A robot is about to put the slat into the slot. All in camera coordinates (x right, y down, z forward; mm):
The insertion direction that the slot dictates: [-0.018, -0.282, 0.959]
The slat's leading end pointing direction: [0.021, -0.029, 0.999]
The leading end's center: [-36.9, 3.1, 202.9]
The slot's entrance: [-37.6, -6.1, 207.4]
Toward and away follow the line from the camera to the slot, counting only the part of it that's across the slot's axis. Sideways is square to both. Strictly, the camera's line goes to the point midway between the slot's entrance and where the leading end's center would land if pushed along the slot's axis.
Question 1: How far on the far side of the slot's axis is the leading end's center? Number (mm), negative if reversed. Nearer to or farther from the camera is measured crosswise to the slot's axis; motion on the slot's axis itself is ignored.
6.2
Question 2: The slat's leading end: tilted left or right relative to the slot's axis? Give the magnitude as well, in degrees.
Right, 9 degrees
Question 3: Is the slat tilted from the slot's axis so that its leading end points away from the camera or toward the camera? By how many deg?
Away, 12 degrees
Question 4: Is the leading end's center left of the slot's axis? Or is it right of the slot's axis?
Right
